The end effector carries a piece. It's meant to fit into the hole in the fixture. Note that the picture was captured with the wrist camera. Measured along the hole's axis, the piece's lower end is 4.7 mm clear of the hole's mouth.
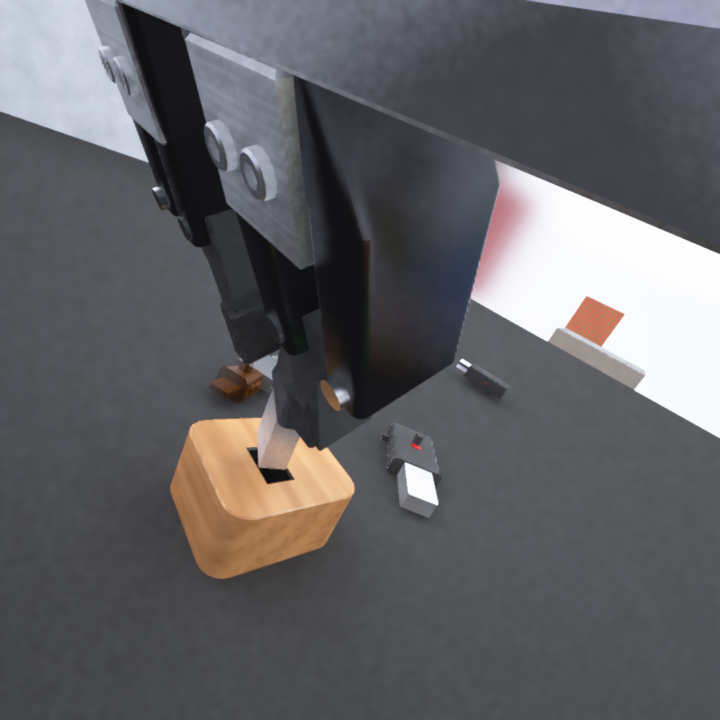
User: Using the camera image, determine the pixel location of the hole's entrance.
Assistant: (270, 463)
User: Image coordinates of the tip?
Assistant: (270, 451)
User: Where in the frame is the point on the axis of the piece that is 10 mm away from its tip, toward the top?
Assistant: (280, 424)
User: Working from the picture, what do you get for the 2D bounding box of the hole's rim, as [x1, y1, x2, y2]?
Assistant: [248, 446, 292, 482]
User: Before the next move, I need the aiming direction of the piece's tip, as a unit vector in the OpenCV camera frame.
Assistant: [-0.38, 0.80, 0.46]
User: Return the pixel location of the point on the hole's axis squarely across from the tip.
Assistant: (275, 450)
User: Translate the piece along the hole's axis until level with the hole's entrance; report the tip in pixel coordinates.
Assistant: (264, 464)
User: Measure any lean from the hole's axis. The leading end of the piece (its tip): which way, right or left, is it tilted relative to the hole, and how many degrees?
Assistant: Right, 1.6°
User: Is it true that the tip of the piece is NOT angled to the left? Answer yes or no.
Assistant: yes
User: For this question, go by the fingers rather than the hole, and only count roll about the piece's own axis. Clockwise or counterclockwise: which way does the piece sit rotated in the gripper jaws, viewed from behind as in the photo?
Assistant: Clockwise
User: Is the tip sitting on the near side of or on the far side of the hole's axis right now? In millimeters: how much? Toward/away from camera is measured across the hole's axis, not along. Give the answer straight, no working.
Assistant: near side, 1.1 mm
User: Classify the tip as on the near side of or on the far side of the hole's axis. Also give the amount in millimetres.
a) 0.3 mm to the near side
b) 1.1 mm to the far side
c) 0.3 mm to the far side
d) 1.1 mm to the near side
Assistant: d
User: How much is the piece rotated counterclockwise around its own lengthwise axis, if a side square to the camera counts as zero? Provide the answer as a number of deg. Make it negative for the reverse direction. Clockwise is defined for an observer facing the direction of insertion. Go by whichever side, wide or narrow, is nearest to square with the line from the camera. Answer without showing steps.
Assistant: 19.4
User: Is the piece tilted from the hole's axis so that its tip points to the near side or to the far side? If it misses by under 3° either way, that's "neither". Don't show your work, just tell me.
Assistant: far side
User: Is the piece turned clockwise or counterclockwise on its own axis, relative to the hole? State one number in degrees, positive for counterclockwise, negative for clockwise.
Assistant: -20.4
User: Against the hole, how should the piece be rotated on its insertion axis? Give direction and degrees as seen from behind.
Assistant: Anticlockwise 20.4°
